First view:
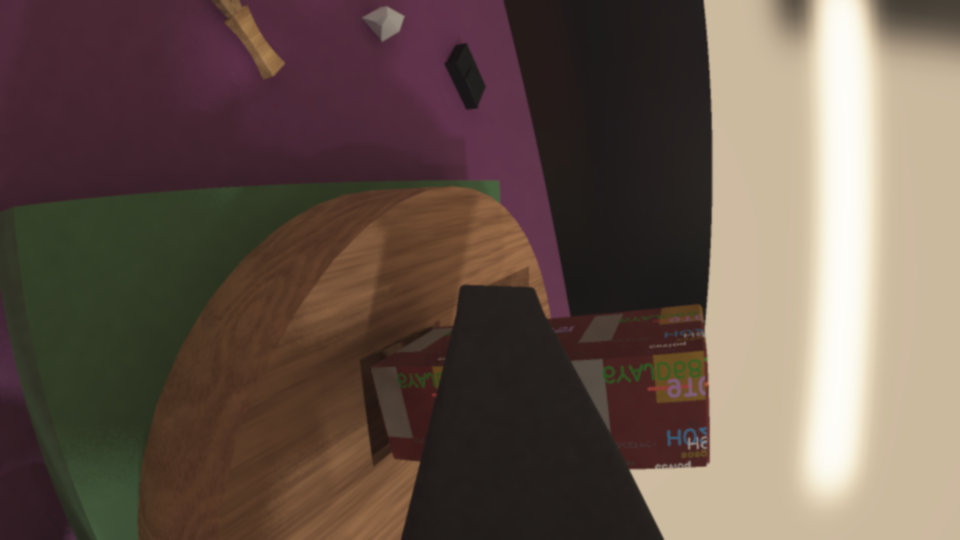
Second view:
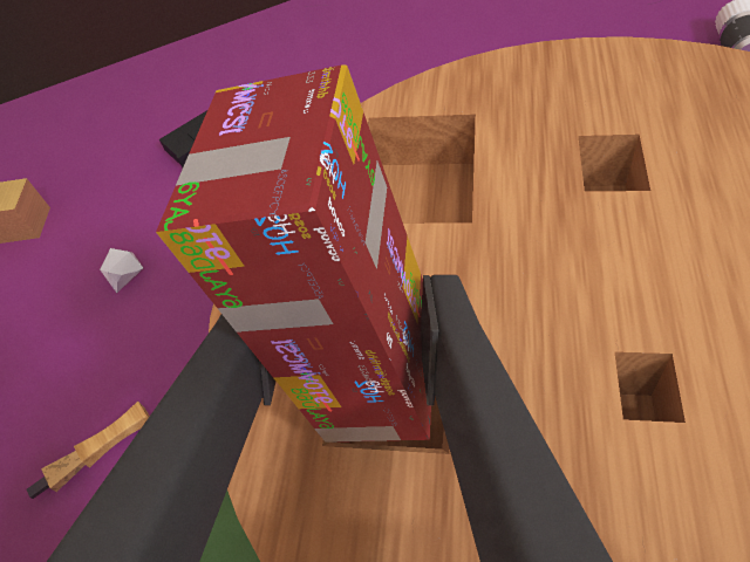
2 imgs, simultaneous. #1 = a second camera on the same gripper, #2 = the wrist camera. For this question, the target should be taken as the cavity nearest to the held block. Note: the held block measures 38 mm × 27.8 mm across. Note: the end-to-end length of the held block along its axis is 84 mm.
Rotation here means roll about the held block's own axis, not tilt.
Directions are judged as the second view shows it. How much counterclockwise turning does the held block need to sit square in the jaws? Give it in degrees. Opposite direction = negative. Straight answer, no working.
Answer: +5.9
